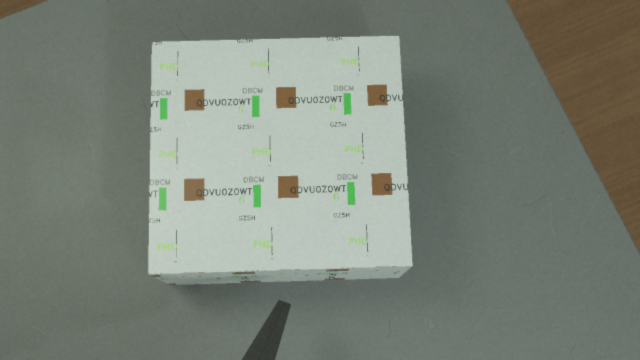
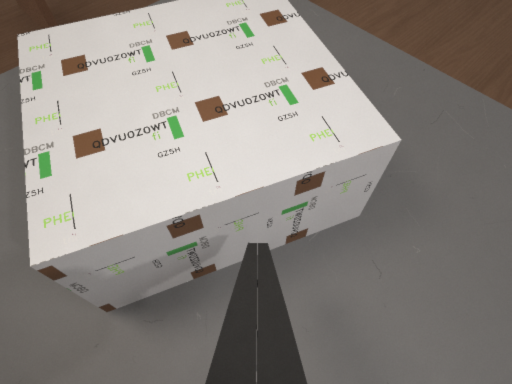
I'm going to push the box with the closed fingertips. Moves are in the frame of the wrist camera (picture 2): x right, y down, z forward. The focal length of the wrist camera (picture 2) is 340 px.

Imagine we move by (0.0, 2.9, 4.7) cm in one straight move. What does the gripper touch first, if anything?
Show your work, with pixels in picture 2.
Path of the gripper's tip: (257, 255) to (257, 285)
Height above the table: 7.5 cm to 2.0 cm
Nothing is in the way.
Answer: Nothing
